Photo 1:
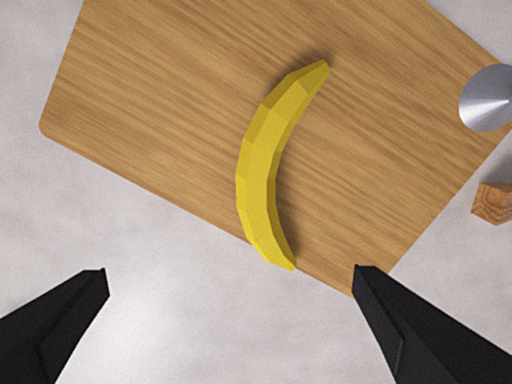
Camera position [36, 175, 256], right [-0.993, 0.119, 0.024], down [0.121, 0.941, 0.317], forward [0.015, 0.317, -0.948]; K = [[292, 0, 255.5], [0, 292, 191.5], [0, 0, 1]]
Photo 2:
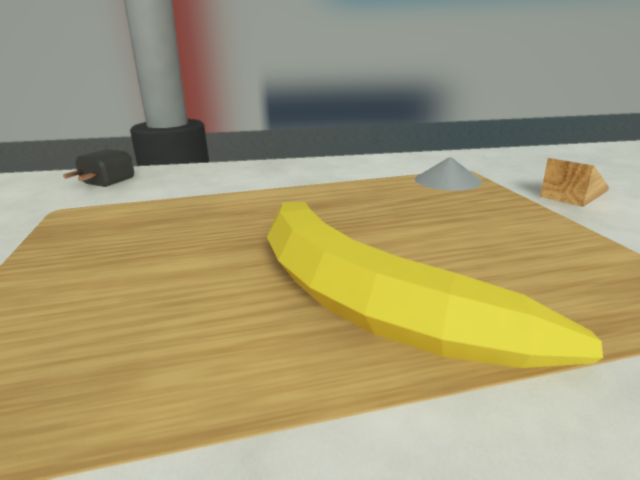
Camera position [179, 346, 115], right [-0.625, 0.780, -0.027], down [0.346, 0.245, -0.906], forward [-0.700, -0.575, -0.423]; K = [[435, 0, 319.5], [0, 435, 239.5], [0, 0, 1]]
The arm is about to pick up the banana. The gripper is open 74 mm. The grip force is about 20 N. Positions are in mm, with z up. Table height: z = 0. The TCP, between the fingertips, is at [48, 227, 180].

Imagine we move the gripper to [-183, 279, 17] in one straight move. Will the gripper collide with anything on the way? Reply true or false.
false
